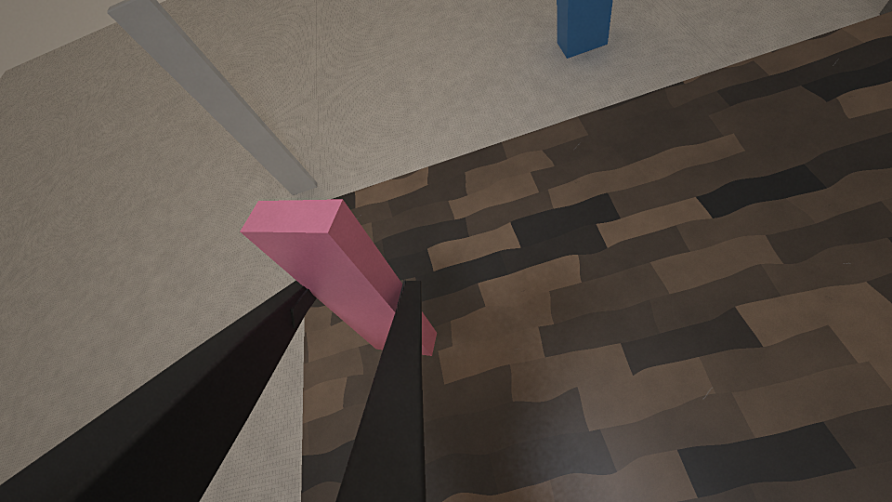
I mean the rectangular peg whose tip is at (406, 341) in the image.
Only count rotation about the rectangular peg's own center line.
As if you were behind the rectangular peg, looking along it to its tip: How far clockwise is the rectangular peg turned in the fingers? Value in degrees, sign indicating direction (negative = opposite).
11.1

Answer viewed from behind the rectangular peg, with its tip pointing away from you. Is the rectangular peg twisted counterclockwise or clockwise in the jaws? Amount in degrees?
Clockwise, 11.1°
